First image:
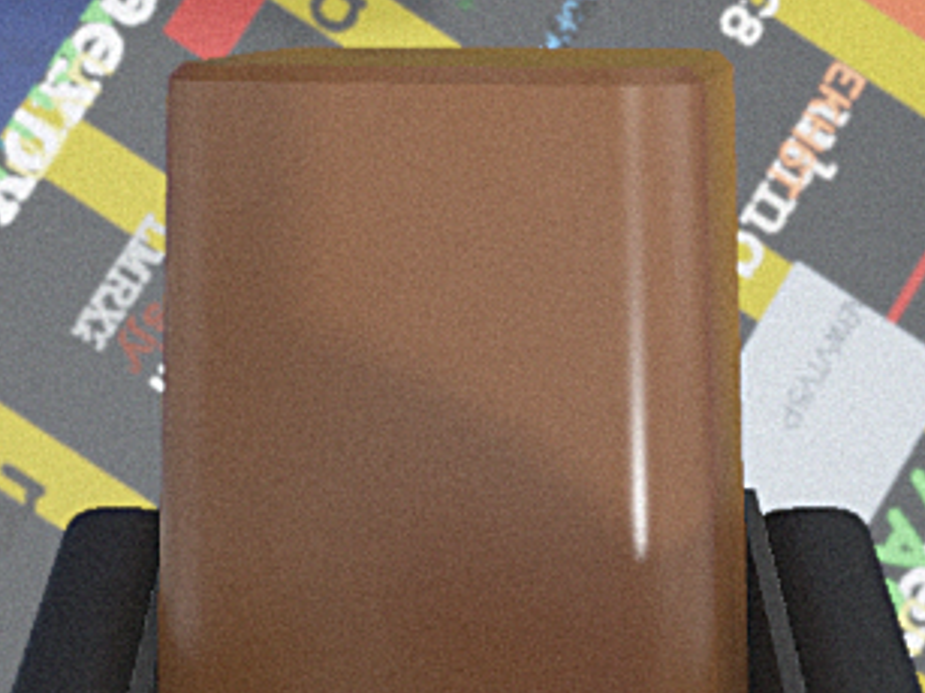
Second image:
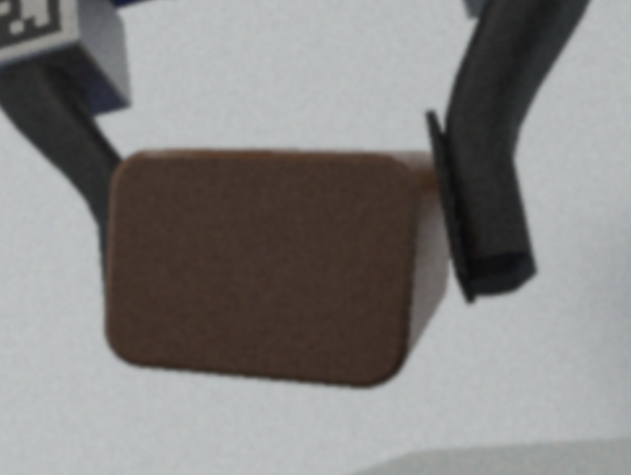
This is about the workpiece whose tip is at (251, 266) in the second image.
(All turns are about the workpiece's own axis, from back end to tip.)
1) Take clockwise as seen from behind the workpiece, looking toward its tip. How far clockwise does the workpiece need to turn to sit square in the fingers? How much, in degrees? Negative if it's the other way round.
15

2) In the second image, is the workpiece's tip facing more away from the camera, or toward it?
Toward
